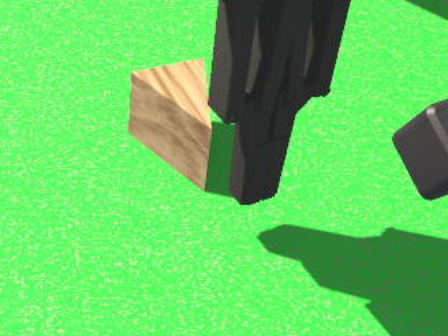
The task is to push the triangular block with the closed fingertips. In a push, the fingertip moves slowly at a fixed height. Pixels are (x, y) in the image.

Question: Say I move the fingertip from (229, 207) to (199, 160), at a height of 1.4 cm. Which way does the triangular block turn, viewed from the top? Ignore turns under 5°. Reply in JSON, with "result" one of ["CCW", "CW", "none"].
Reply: {"result": "none"}
